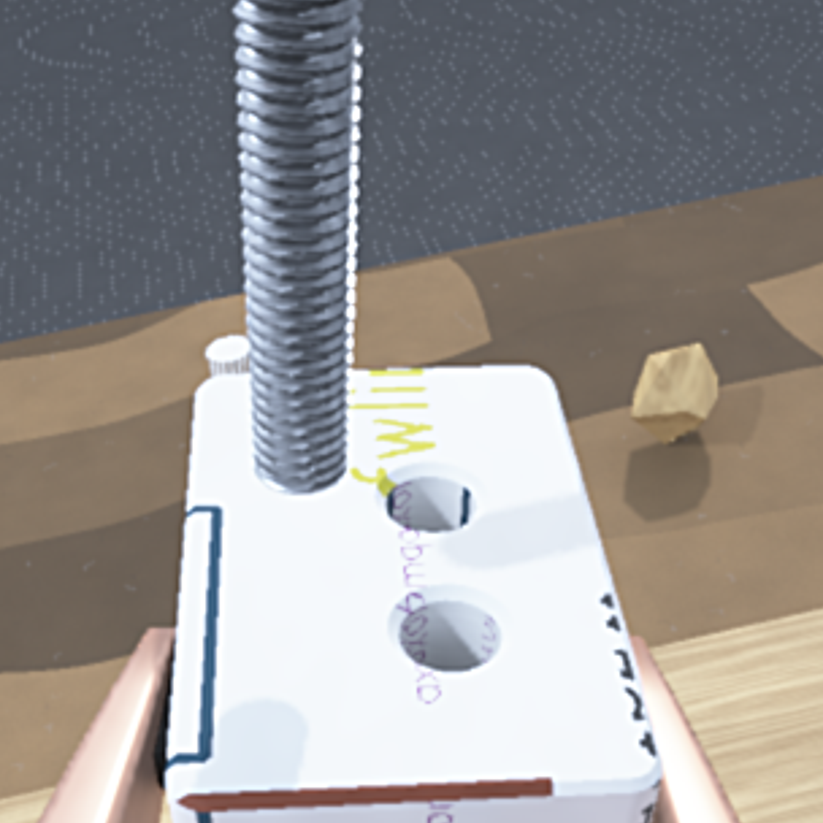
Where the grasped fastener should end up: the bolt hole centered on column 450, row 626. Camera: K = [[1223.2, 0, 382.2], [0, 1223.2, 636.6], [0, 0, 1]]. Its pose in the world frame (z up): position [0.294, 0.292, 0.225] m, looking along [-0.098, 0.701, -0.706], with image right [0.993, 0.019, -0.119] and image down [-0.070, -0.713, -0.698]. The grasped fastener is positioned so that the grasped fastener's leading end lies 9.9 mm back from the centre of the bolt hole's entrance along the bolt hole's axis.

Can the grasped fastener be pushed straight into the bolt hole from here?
No. Swing the grasped fastener's rear end 2 degrees left, pivoting on its tip. Shift the grasped fastener 10 mm right and 4 mm closer to the camera. Then push it straight in.
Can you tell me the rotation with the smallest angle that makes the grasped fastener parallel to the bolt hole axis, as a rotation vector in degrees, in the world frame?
[-1, -2, 0]
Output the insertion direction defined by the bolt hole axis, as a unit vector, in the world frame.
[-0.13, -0.01, -0.99]
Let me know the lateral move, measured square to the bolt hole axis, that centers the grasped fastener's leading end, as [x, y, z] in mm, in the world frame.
[9.6, -3.7, -1.2]
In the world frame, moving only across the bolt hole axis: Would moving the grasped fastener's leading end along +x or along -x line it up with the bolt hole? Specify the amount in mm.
+x, 10 mm
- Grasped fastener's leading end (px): (300, 468)
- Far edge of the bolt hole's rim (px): (448, 591)
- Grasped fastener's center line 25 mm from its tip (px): (298, 46)
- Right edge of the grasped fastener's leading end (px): (347, 469)
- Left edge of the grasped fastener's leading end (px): (253, 466)
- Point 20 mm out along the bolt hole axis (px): (468, 360)
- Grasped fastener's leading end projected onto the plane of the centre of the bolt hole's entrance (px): (306, 586)
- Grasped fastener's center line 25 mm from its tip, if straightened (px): (279, 42)
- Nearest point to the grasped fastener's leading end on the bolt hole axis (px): (458, 508)
